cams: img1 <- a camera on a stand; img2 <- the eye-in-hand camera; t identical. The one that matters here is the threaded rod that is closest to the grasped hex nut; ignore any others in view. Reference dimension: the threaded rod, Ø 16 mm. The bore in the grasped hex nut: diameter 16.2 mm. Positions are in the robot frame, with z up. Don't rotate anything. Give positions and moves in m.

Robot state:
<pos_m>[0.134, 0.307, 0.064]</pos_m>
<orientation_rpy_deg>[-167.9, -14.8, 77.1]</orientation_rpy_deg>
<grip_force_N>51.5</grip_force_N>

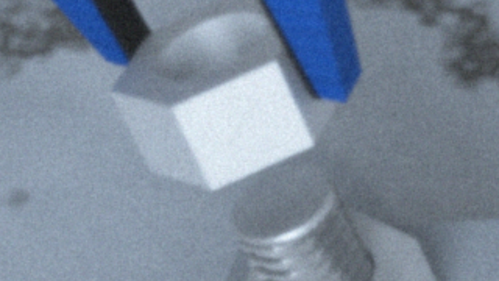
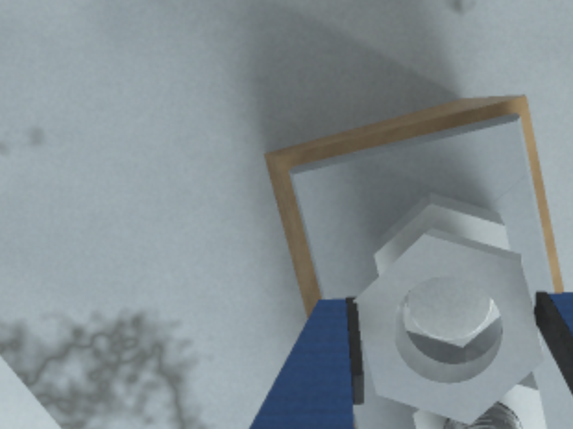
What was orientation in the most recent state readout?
[-167.9, -14.8, 77.1]
